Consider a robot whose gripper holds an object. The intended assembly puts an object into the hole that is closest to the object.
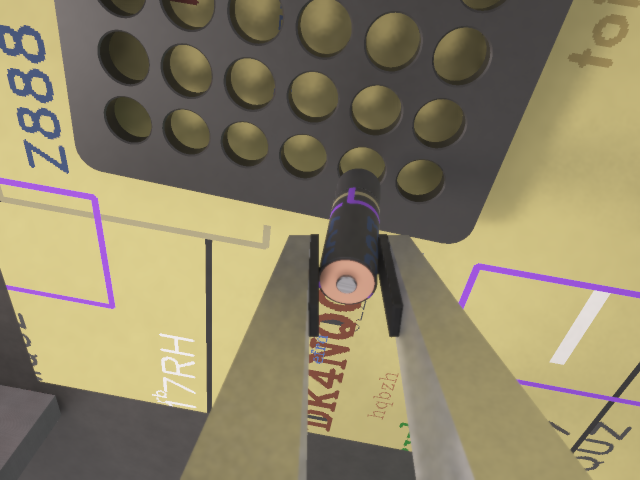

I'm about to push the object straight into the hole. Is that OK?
Yes. It's lined up and straight, so push it straight in.
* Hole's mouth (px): (361, 170)
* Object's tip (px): (358, 188)
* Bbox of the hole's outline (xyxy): [338, 148, 385, 190]
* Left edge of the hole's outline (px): (338, 168)
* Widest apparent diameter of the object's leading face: 44 px
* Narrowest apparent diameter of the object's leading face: 39 px
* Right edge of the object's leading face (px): (380, 190)
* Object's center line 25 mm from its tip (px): (353, 227)
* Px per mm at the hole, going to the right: 2.8
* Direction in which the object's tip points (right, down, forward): [0.13, -0.54, 0.83]

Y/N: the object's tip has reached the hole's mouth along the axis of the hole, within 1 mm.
No
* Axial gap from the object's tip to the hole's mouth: 15.9 mm
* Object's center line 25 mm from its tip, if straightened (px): (354, 227)
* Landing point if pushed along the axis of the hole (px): (360, 168)
